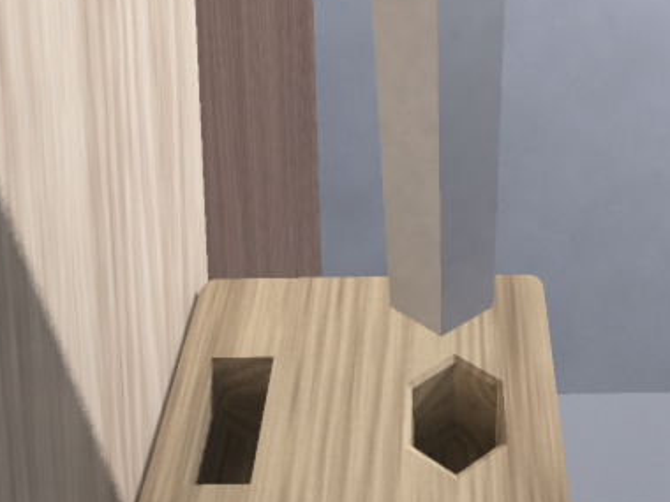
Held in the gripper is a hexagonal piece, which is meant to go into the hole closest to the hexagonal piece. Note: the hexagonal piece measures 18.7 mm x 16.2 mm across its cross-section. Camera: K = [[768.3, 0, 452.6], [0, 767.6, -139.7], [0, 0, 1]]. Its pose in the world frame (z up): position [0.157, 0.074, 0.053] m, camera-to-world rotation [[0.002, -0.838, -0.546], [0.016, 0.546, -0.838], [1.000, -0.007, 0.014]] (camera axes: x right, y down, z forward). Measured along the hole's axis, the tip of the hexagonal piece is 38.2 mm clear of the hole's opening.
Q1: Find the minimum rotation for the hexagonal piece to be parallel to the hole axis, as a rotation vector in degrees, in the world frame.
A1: [0, 0, 0]
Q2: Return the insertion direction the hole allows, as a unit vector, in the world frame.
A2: [-1.00, 0.10, 0.00]
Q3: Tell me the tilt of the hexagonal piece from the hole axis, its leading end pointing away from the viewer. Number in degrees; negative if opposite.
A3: 0.0
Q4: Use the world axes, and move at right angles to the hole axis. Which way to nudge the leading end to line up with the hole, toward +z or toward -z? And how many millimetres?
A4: 2 mm +z
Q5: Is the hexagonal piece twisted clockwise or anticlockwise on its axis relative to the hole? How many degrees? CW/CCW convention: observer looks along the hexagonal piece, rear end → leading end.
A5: 0.9° clockwise
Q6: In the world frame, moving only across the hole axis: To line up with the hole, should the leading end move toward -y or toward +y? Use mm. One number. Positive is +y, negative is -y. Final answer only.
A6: 1
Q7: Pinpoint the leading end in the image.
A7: (442, 278)
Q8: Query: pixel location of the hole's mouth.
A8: (455, 412)
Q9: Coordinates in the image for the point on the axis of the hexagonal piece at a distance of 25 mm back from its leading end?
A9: (440, 171)
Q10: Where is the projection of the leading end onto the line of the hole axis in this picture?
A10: (455, 281)
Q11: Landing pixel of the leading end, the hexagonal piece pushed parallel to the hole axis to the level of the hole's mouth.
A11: (443, 409)
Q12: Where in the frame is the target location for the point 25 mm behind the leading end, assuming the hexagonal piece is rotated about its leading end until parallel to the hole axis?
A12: (440, 171)
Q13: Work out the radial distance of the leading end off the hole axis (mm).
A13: 2
